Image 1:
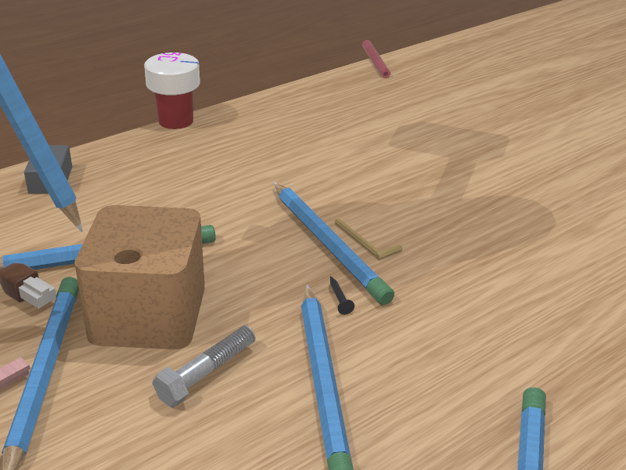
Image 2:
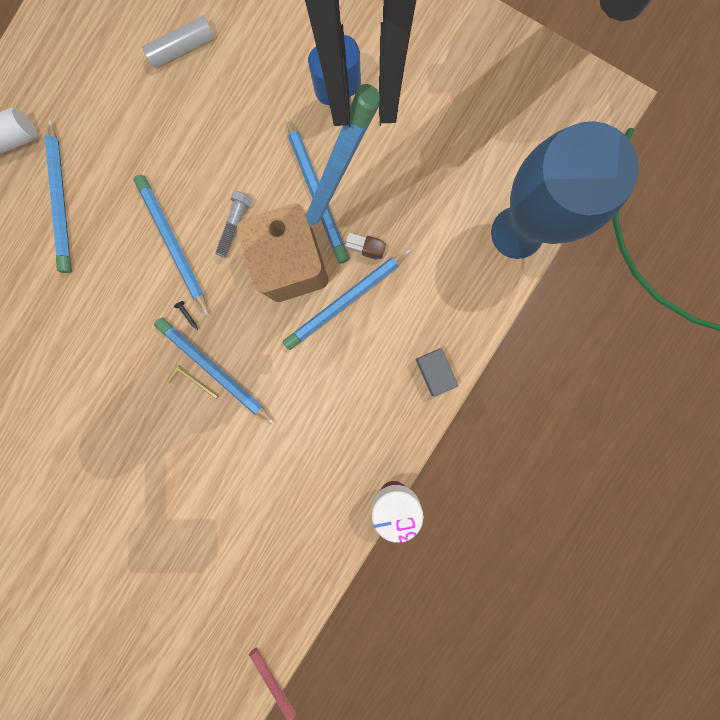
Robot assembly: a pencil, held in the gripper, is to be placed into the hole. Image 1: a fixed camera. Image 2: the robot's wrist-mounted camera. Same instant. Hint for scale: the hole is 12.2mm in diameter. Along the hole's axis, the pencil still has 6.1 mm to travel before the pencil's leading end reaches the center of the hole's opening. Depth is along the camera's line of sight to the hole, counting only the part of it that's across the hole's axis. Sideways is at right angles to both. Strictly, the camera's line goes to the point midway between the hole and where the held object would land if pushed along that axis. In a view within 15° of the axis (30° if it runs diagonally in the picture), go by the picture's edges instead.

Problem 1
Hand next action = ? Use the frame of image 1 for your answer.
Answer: Tilt the pencil's rear end 18 degrees right and 9 degrees towards the camera, pivoting on its bottom. Move the pencil 19.3 mm right and 16.2 mm towards the camera. Then guide it straight in.
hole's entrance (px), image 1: (127, 255)
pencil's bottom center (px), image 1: (81, 231)
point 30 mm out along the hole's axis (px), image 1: (120, 201)
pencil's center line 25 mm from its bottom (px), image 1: (58, 187)
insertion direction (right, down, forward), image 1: [-0.02, 0.83, 0.56]
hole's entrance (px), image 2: (276, 227)
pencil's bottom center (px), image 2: (309, 226)
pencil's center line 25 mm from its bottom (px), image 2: (315, 212)
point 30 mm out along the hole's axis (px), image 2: (265, 211)
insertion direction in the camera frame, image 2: [0.03, 0.00, 1.00]
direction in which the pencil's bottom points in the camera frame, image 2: [-0.31, 0.06, 0.95]
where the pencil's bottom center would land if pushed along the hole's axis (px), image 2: (310, 229)
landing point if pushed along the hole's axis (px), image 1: (83, 241)
